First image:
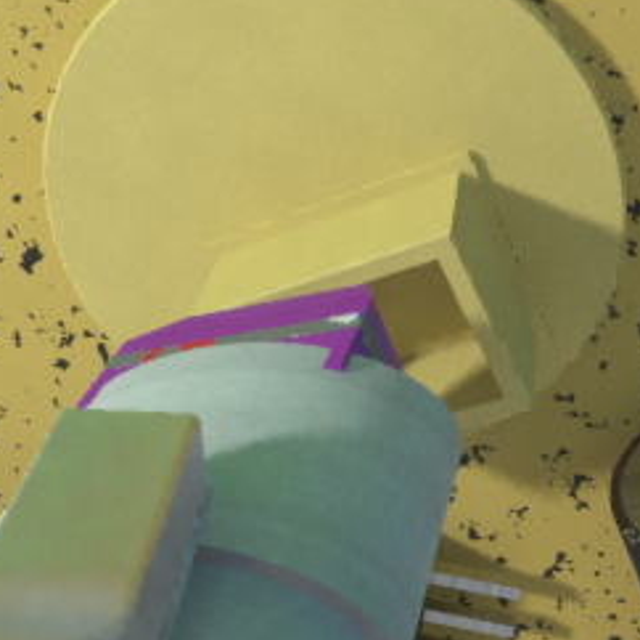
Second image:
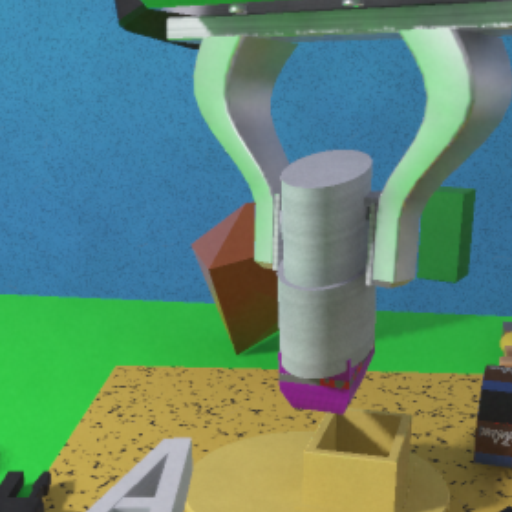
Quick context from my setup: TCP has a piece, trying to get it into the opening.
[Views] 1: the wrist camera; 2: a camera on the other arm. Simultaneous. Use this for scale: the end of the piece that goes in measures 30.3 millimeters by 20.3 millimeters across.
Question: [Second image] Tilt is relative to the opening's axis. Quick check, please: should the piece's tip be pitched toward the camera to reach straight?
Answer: Yes

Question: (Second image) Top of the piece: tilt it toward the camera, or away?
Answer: Away

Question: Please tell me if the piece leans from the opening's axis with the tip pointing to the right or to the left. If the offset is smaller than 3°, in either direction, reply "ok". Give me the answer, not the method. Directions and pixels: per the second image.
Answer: ok

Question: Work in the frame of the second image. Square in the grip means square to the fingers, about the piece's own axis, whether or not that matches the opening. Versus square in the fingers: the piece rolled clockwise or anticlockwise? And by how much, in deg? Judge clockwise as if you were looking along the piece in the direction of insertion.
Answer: 19° anticlockwise

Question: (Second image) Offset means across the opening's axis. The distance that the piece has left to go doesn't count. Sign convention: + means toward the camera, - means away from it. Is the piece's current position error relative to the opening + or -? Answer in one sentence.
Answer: The error is -.

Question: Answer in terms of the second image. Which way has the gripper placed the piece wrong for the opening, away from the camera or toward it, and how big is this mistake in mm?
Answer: Away from the camera, 0.9 mm.

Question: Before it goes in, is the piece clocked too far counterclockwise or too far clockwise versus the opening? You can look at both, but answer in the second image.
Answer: clockwise

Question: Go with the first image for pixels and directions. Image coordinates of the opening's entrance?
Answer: [358, 364]

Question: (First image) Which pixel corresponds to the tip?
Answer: [299, 356]

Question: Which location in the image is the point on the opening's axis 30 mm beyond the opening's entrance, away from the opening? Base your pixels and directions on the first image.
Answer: [314, 537]

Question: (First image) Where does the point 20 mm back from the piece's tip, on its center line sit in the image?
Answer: [236, 478]

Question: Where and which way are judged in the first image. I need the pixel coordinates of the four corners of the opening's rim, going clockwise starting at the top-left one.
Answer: [215, 331], [437, 258], [505, 398], [286, 458]

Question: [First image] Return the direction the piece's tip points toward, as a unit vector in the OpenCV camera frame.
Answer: [0.29, -0.42, 0.86]

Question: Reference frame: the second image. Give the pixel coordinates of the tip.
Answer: [328, 393]

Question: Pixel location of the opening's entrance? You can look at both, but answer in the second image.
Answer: [360, 431]

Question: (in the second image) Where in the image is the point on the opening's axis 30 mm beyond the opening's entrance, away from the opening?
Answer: [365, 336]

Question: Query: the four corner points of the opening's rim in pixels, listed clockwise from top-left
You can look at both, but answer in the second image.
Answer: [336, 409], [402, 416], [388, 457], [315, 448]

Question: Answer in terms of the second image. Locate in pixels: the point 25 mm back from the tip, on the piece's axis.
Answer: [328, 315]

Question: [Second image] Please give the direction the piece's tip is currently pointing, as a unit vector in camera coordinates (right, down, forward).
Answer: [0.03, 0.88, 0.48]

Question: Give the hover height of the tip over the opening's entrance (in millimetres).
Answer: 11.8

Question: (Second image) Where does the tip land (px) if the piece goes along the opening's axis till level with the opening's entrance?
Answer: [327, 429]

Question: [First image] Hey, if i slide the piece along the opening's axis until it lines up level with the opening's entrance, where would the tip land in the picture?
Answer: [318, 301]

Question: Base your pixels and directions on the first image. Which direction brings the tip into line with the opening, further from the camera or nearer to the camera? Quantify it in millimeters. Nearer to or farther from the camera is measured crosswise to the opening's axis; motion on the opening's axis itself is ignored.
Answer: 7.2 mm further

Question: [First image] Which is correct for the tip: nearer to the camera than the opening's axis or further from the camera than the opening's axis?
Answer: nearer
